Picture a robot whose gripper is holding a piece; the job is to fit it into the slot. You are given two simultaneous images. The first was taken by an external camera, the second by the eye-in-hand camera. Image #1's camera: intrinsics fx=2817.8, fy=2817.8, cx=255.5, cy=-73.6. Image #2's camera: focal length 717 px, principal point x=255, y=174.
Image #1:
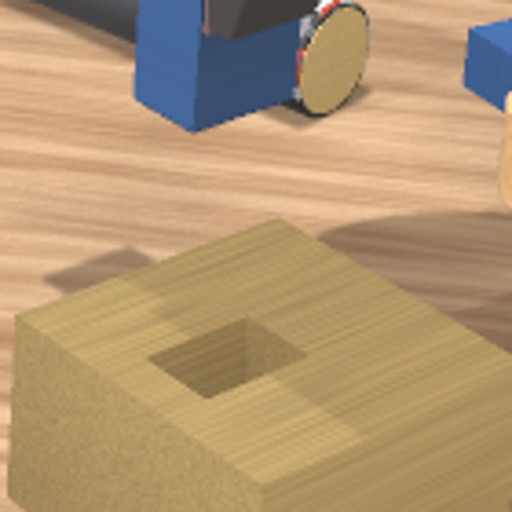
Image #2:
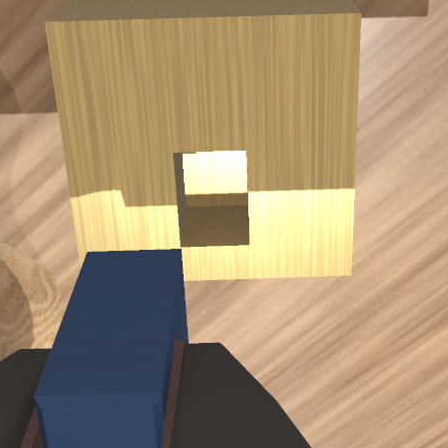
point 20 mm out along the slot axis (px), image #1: x=239, y=216
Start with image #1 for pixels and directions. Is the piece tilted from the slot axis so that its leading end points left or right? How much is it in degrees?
0 degrees
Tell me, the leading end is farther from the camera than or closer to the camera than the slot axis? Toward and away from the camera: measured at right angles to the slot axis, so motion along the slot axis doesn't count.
farther
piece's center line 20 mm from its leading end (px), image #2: x=117, y=423
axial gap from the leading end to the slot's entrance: 31.8 mm
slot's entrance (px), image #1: x=227, y=356
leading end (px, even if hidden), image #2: x=141, y=305
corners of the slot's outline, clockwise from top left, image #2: x=173, y=152, x=246, y=150, x=249, y=245, x=180, y=247
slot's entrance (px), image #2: x=212, y=200
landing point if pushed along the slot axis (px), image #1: x=196, y=326
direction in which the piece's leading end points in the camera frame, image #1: [-0.07, 0.92, 0.38]
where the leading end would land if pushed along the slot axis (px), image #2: x=164, y=193
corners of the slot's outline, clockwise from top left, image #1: x=143, y=357, x=247, y=316, x=310, y=356, x=206, y=399
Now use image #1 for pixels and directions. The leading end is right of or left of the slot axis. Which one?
left
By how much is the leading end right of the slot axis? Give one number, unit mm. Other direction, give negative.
-4.2
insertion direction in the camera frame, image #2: [-0.02, -0.42, 0.91]
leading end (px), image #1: x=213, y=103
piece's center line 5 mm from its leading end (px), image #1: x=216, y=67
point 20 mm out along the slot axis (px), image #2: x=208, y=264
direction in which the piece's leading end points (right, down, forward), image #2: [-0.02, -0.42, 0.91]
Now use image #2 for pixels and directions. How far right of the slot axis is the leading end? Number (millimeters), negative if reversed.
-8.0
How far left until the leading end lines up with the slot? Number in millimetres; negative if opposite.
-8.0
